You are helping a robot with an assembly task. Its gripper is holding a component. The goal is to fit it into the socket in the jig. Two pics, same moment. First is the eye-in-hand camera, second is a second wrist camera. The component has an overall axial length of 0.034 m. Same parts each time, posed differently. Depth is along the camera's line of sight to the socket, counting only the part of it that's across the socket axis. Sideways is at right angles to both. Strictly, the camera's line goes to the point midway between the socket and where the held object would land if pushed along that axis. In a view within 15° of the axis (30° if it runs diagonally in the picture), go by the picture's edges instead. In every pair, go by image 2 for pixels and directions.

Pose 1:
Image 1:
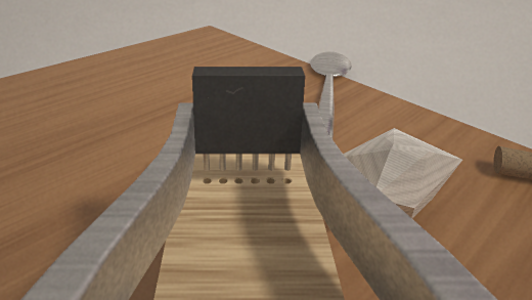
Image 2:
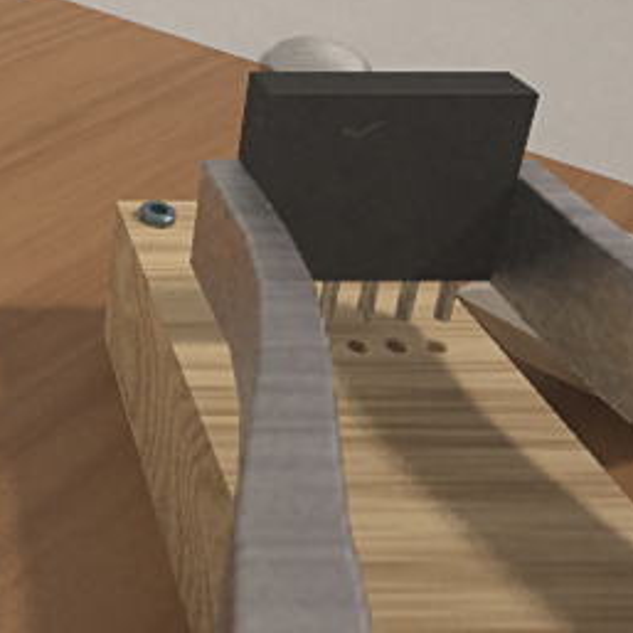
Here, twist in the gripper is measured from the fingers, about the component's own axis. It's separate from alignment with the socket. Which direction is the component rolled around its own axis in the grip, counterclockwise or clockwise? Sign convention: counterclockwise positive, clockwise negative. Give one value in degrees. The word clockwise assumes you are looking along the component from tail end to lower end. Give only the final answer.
0
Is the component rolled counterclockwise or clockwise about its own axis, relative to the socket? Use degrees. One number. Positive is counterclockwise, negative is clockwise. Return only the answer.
0
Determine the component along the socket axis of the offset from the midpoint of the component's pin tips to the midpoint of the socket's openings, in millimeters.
4 mm

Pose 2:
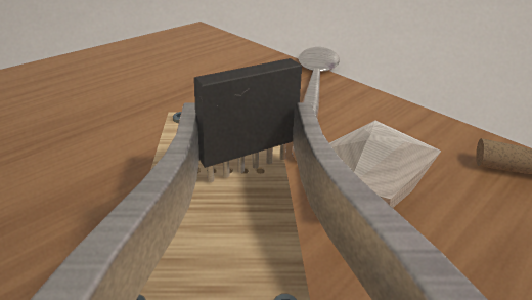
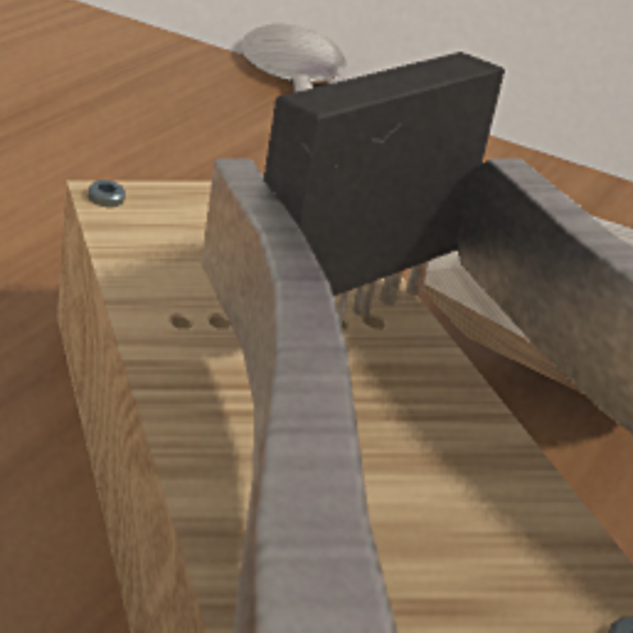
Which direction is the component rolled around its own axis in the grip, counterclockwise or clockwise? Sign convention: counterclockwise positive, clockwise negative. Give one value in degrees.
26
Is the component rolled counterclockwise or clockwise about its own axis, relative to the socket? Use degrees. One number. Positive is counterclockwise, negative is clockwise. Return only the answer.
26
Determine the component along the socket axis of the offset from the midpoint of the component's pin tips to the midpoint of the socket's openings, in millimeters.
1 mm

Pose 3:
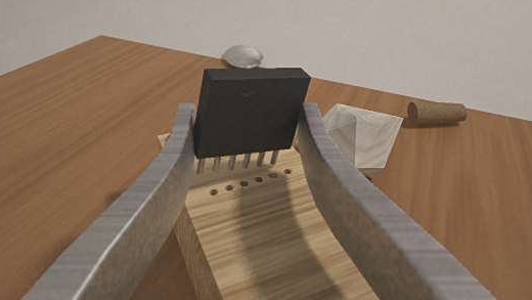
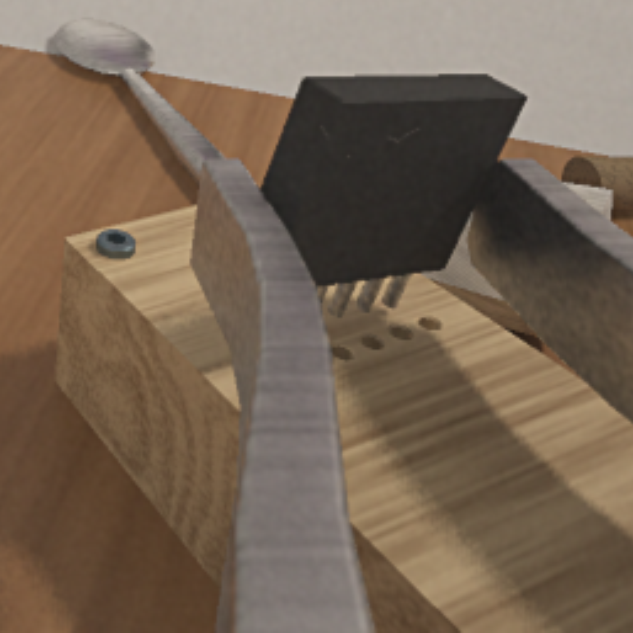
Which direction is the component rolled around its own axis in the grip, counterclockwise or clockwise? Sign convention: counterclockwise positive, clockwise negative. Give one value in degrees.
22
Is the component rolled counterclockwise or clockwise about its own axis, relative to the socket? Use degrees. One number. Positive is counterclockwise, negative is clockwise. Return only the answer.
0
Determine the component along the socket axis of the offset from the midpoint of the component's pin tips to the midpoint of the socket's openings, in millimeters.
3 mm
